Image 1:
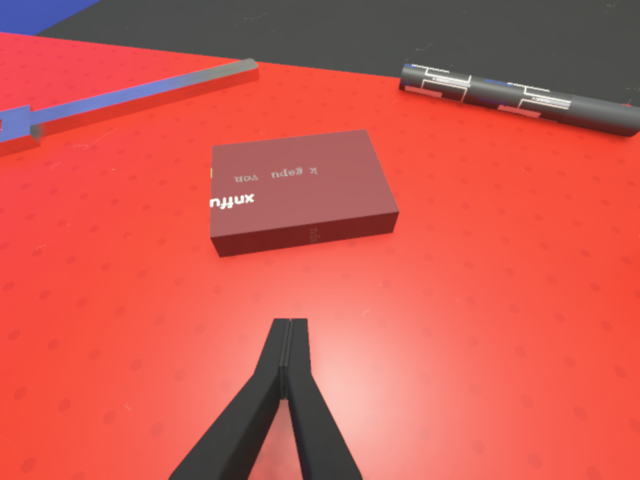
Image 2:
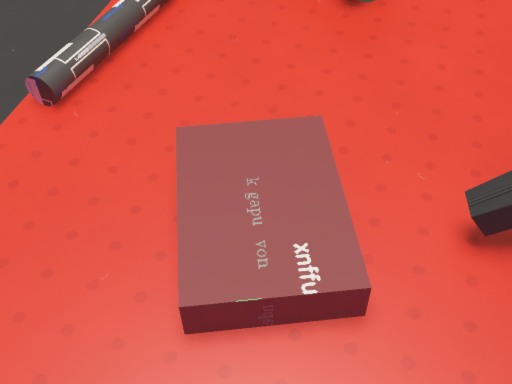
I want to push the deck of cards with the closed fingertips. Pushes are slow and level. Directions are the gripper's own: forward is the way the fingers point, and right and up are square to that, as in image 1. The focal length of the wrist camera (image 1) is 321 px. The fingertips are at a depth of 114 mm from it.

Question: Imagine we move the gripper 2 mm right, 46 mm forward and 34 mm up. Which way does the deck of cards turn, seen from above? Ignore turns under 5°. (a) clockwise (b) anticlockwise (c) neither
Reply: c
